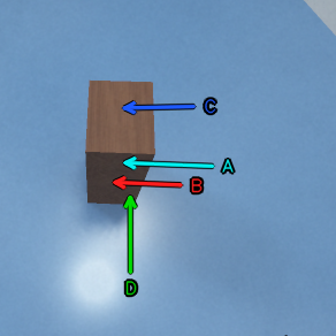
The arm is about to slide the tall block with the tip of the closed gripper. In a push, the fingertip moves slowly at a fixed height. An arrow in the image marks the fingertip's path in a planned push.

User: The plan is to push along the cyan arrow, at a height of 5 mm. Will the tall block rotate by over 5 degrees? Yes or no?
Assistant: Yes
